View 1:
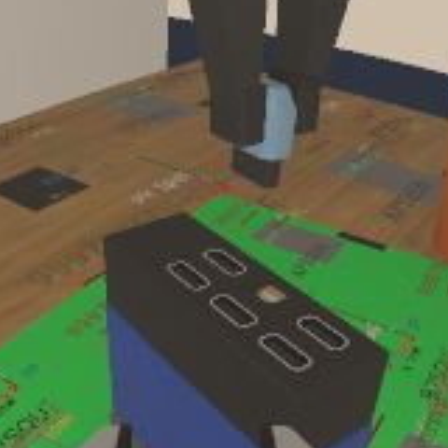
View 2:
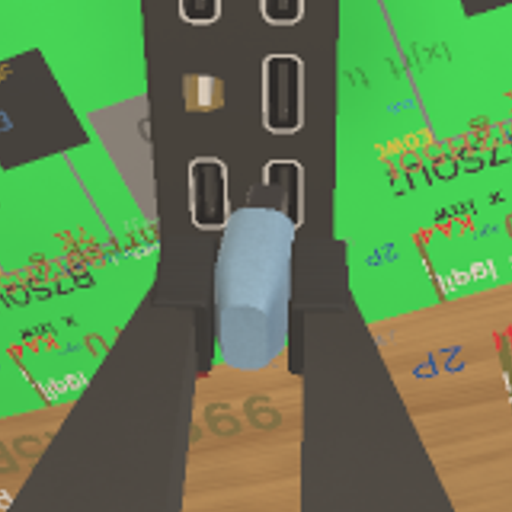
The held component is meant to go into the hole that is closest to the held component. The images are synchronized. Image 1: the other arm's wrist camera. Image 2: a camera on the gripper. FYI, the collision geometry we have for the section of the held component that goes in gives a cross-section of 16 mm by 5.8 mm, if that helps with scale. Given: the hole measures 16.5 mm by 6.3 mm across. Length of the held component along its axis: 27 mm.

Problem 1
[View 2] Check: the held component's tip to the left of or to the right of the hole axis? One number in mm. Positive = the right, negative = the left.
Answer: -1.2

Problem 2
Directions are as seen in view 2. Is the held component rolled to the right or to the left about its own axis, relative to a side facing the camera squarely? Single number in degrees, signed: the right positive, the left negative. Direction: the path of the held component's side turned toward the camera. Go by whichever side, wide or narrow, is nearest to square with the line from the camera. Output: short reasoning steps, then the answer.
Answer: Across its tip, its midline runs from (250, 221) to (285, 224)
Square to the camera, that would run from (250, 219) to (285, 226)
So it's rolled about 9° to the left
Answer: -9

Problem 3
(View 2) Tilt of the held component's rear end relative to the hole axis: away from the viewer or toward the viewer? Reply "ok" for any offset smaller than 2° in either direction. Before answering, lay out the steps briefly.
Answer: Tip at (267, 223)
20 mm back along its center line: (251, 305)
If it were straight, that would be at (262, 305)
The difference has a component of 0.7 px away from the viewer
At about 5.09 px/mm, that's 0.7 / 5.09 = 0.1 mm
Its rear end leans asin(0.1 / 20) = 0° that way
Answer: ok

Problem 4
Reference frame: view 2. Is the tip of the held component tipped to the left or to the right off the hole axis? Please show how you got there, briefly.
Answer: Tip at (267, 223)
20 mm back along its center line: (251, 305)
If it were straight, that would be at (262, 305)
The difference has a component of 11.3 px to the left
At about 6.83 px/mm, that's 11.3 / 6.83 = 1.7 mm
Its rear end leans asin(1.7 / 20) = 5° that way, so its tip points to the right
Answer: right

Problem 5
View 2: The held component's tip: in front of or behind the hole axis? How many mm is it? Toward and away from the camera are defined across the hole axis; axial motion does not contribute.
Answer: in front, 4.0 mm

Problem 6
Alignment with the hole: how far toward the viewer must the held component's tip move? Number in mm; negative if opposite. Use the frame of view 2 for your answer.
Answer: -4.0

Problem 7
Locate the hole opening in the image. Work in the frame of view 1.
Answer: (233, 310)

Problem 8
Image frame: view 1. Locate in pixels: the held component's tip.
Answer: (253, 177)

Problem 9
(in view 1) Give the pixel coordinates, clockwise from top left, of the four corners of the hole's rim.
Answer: (209, 301), (225, 295), (257, 320), (241, 327)

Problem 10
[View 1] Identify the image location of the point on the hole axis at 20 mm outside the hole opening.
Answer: (236, 256)

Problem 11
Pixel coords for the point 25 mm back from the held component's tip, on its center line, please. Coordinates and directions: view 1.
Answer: (265, 89)

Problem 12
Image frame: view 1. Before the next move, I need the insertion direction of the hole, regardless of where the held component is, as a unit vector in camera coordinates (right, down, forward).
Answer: [-0.02, 0.86, 0.51]

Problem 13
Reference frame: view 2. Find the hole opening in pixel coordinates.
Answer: (282, 94)

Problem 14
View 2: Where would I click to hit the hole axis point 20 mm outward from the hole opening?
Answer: (279, 150)

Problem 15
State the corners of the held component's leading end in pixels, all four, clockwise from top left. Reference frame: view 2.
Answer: (249, 181), (286, 183), (285, 263), (250, 260)

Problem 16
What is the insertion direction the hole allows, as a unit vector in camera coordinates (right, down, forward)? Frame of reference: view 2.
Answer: [0.01, -0.53, 0.85]

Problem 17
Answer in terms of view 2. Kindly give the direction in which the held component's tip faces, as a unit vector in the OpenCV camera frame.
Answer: [0.09, -0.53, 0.85]

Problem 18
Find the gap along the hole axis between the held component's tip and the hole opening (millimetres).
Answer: 47.1 mm

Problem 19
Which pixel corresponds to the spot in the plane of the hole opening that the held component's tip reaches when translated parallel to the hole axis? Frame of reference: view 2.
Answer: (278, 75)

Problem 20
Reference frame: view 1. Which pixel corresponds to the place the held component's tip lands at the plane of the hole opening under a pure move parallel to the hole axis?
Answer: (243, 316)

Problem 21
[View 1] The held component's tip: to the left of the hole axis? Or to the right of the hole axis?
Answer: right
